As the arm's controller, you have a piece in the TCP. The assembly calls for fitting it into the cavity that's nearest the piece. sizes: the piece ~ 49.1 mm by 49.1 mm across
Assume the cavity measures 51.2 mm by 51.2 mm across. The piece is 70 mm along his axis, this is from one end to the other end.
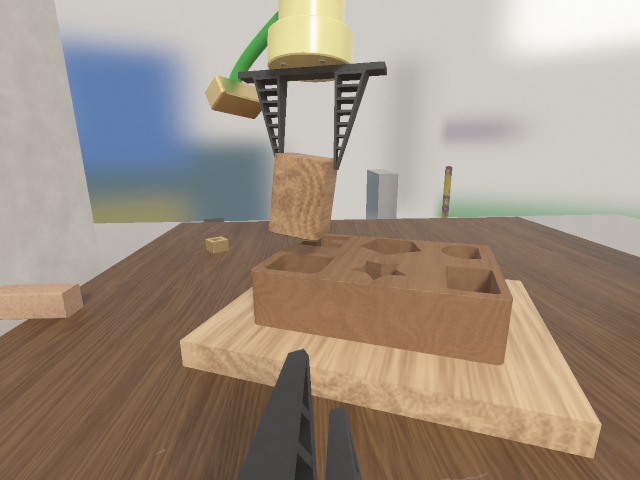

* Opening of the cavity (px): (299, 261)
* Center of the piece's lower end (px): (300, 230)
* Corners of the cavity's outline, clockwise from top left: (261, 267), (285, 251), (334, 255), (316, 273)
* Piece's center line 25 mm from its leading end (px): (302, 205)
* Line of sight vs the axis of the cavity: 72°
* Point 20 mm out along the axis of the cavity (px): (299, 240)
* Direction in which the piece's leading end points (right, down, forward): [-0.12, 0.95, 0.29]
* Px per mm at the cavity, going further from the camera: 0.3
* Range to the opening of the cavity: 32.8 cm
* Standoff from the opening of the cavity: 24.6 mm
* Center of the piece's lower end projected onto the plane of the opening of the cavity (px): (300, 254)

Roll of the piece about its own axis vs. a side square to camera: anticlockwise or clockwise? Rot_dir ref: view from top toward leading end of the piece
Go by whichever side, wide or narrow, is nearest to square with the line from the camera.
Clockwise

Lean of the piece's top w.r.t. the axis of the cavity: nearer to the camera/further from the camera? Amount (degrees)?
Nearer, 3°

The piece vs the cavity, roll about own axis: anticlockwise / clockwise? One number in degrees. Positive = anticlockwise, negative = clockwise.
2

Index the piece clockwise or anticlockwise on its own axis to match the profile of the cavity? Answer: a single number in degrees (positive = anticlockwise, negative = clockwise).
-2

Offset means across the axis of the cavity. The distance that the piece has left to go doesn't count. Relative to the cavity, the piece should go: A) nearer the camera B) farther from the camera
A

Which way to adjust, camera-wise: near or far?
Near.

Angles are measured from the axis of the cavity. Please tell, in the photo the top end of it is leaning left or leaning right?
right

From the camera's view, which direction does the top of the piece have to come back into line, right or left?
Left
